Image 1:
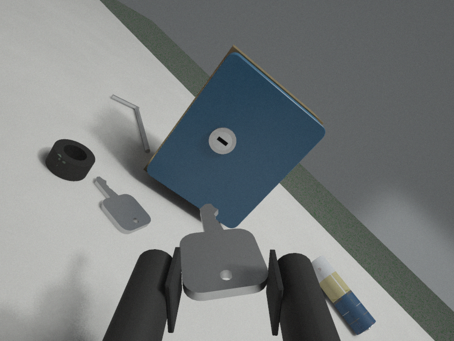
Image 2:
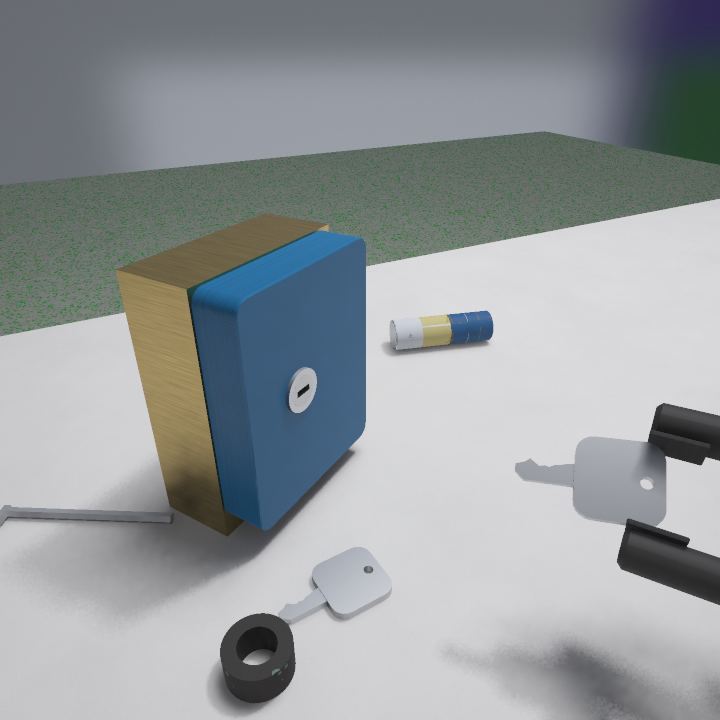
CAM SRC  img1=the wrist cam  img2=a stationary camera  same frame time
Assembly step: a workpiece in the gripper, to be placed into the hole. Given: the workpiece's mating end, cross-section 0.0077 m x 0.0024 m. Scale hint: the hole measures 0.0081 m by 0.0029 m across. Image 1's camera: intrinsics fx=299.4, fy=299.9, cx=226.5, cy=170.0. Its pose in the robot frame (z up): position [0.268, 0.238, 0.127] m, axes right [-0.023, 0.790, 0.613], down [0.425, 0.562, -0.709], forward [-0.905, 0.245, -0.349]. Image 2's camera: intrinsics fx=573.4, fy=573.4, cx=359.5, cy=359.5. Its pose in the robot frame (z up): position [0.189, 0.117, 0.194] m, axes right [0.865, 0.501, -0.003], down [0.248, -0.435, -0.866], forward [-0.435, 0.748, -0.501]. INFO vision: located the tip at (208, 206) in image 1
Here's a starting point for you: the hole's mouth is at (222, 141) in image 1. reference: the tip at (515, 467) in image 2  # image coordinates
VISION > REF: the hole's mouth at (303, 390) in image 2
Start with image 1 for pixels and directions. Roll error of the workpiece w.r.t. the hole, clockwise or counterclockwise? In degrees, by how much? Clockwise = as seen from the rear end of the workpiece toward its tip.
36° counterclockwise
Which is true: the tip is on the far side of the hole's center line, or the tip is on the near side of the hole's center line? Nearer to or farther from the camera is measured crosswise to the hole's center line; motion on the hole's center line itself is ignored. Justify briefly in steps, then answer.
Image 1: tip at (208, 206), hole at (222, 141)
Image 2: tip at (515, 467), hole at (303, 390)
Let g be the gap along the axis, d the offset away from image 1's camera, and s the offset to the right in image 1
s ≈ -1.7 mm
In image 1 it looks 27.9 mm out along the axis: 0.33 g + 0.94 d + 0.01 s = 27.9
In image 2 it looks 75.3 mm out along the axis: 0.86 g + 0.48 d + 0.2 s = 75.3
Solving: g = 88.8 mm, d = -1.5 mm
Answer: near side
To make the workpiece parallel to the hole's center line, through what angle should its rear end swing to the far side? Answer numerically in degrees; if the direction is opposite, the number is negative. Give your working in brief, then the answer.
Tip at (208, 206)
30 mm back along its center line: (220, 256)
If it were straight, that would be at (199, 253)
The difference has a component of 1.4 px to the far side
At about 2.37 px/mm, that's 1.4 / 2.37 = 0.6 mm
Its rear end leans asin(0.6 / 30) = 1° that way, so its tip points to the near side
Answer: -1
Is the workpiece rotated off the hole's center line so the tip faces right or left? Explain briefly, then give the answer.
Tip at (208, 206)
30 mm back along its center line: (220, 256)
If it were straight, that would be at (199, 253)
The difference has a component of 21.4 px right
At about 2.99 px/mm, that's 21.4 / 2.99 = 7.2 mm
Its rear end leans asin(7.2 / 30) = 14° that way, so its tip points left
Answer: left
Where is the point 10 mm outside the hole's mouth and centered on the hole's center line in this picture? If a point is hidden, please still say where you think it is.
(221, 146)
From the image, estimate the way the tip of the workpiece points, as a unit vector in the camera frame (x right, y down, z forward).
[-0.19, -0.46, 0.87]
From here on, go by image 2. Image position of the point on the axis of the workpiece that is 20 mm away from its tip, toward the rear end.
(578, 475)
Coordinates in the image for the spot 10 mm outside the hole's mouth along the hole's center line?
(323, 397)
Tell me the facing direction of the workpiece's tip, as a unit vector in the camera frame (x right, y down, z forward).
[-0.94, -0.07, 0.32]
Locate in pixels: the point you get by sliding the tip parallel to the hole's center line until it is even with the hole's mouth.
(300, 392)
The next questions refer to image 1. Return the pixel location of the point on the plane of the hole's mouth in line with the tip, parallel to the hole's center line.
(220, 138)
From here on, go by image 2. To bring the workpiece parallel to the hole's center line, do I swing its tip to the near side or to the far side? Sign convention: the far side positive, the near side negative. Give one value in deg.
6
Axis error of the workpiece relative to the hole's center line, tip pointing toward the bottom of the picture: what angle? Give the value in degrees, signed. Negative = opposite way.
12
